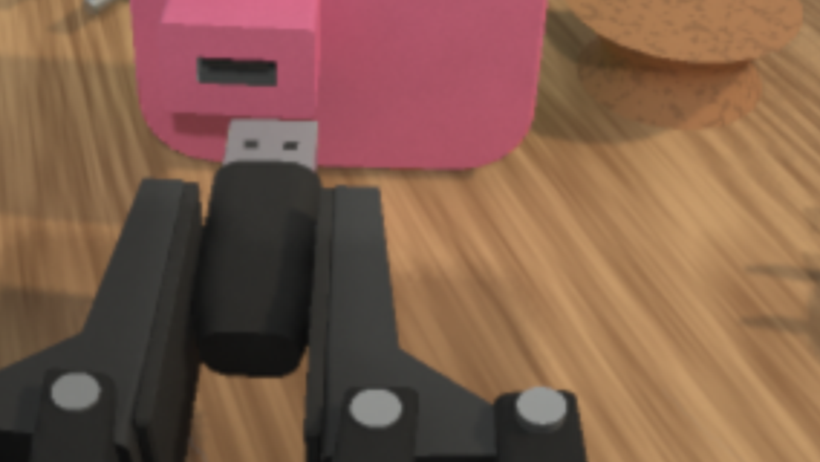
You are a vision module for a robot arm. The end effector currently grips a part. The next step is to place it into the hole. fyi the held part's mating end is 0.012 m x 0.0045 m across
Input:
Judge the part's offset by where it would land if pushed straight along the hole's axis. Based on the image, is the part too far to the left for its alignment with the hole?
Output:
No
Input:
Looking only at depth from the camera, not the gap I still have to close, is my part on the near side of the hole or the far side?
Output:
It's on the near side.
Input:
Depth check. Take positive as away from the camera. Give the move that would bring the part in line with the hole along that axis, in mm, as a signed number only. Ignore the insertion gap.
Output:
+2.5
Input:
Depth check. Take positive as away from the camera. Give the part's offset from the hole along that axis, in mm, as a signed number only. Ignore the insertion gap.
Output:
-2.5
